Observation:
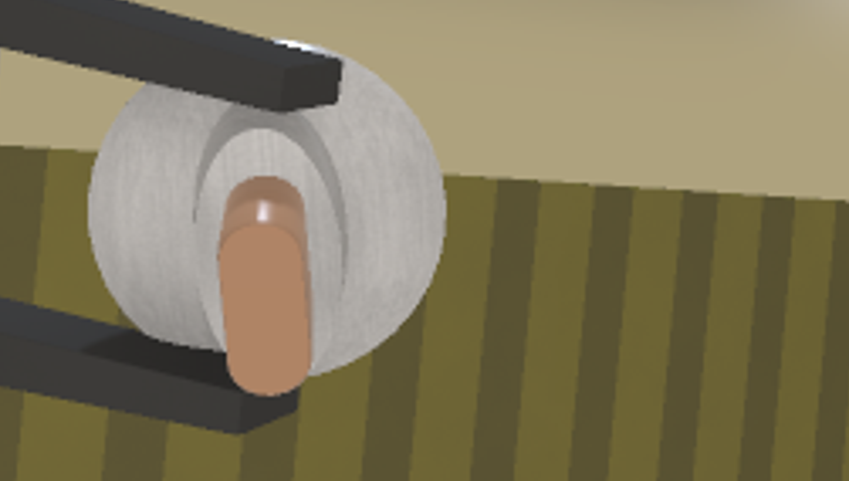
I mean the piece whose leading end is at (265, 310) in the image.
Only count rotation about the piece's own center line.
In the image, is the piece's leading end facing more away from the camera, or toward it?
Toward
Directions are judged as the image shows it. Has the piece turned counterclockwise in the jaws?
Yes
